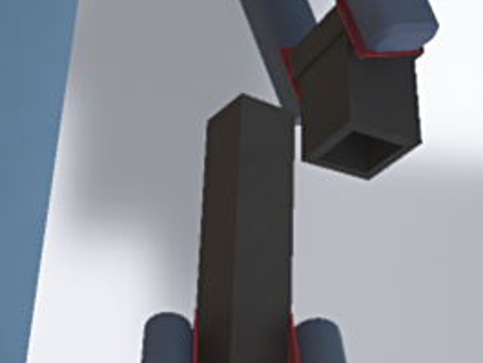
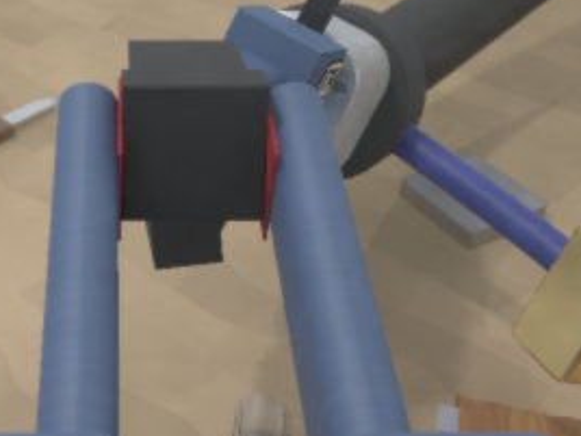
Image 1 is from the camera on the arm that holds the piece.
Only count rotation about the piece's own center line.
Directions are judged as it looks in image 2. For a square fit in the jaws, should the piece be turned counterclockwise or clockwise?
Clockwise
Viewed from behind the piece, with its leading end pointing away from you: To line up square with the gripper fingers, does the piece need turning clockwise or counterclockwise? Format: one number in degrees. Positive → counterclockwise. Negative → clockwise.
29
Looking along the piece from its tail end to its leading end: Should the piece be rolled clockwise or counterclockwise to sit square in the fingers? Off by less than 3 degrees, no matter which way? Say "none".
Counterclockwise
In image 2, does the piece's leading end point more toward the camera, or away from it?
Toward
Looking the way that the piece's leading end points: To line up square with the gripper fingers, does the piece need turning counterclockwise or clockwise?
Counterclockwise
